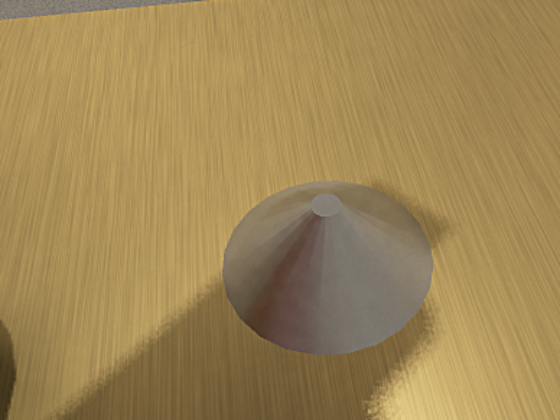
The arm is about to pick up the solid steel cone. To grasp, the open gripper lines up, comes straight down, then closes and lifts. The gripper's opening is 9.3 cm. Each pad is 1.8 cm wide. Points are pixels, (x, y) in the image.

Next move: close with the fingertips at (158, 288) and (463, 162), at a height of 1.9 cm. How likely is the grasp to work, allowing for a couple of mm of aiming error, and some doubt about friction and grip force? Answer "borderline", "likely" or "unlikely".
unlikely
